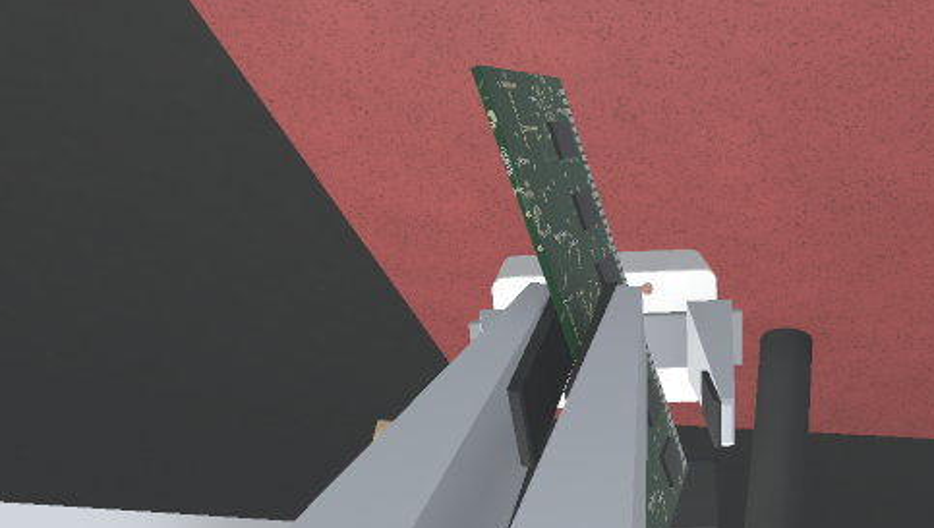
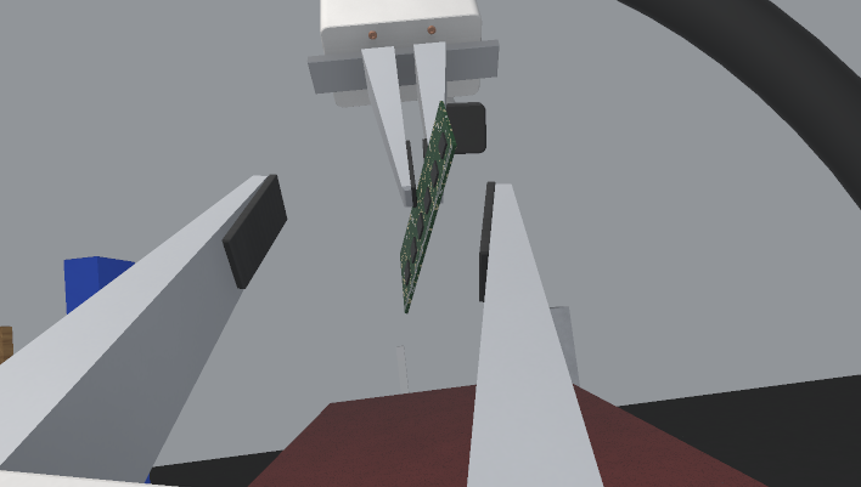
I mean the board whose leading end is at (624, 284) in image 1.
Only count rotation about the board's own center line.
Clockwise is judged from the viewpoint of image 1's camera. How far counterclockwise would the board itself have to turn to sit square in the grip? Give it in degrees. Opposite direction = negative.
-18
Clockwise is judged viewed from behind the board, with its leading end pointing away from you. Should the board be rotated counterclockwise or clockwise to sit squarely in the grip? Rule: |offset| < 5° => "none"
clockwise
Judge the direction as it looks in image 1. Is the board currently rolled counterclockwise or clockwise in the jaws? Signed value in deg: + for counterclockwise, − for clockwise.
+18
